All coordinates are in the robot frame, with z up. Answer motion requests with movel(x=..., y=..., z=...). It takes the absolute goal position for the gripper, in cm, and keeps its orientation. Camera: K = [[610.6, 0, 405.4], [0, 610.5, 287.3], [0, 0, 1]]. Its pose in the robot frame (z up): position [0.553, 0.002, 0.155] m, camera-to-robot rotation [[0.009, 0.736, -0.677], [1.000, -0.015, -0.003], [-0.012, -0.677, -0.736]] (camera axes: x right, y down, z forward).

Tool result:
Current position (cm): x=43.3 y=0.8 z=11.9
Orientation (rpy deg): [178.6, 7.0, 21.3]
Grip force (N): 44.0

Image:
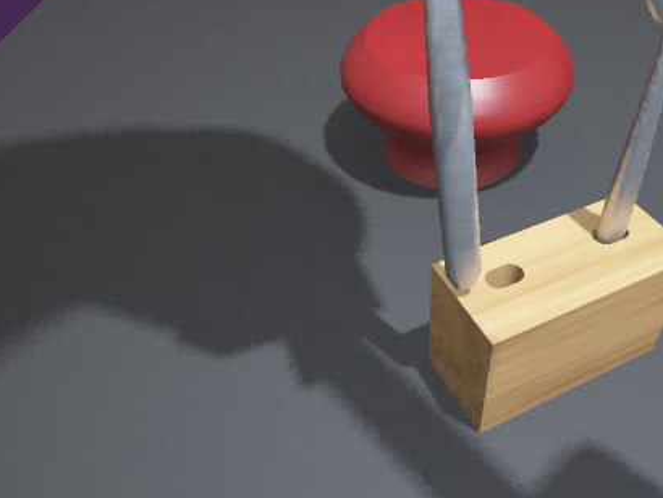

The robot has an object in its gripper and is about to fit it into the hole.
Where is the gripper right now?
x=43.3 y=0.8 z=11.9
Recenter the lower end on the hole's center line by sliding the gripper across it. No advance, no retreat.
movel(x=42.7, y=1.9, z=11.9)
